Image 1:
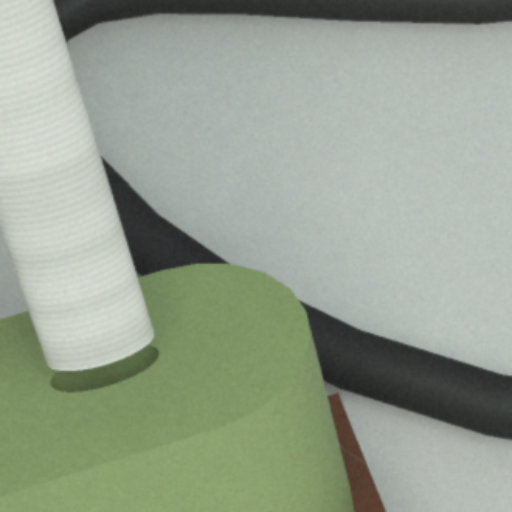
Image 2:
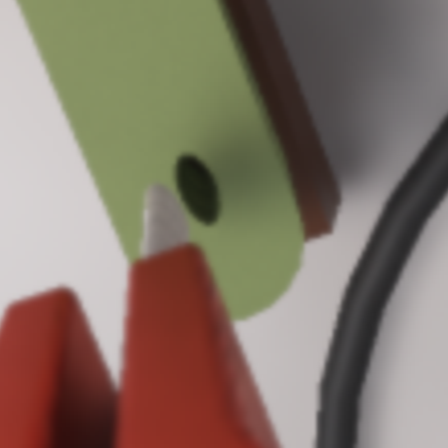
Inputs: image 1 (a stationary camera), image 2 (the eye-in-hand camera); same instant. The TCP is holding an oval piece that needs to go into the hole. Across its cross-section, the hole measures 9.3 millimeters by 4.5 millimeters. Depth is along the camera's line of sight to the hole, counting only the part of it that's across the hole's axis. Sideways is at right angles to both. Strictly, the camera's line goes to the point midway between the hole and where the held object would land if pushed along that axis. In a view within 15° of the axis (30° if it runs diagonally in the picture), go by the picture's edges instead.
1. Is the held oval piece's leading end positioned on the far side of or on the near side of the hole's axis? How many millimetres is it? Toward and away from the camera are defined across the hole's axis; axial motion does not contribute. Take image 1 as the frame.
Near side, 3.8 mm
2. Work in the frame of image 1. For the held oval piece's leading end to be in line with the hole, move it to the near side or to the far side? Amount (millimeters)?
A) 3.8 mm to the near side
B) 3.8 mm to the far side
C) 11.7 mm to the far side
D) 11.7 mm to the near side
B
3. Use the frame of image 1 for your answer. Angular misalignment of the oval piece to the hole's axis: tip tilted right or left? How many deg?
0°
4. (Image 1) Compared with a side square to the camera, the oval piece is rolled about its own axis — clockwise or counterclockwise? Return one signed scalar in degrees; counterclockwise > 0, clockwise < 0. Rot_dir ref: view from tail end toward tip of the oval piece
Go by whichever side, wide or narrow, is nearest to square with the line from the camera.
-1
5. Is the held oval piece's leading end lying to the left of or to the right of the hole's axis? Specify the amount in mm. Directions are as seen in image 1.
Right, 0.2 mm
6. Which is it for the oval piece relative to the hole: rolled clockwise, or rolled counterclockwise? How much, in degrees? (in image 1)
Clockwise, 1°
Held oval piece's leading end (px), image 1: x=101, y=350
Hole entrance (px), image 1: x=104, y=368
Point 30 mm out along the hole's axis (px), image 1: x=14, y=89
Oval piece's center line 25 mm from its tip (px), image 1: x=24, y=113
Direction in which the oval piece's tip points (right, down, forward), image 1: [0.07, 0.69, 0.72]
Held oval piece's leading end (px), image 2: x=167, y=218
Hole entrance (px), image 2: x=198, y=189
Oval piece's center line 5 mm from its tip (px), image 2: x=167, y=234
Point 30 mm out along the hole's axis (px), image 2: x=203, y=294
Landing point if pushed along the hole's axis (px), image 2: x=167, y=202
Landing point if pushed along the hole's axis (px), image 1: x=116, y=396
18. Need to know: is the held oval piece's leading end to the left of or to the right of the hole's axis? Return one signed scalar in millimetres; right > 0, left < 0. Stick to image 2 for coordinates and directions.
-3.5
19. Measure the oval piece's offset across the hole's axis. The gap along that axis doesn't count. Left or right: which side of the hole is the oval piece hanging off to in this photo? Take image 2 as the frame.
left
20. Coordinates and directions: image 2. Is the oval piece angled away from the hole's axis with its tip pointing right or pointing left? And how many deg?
0°
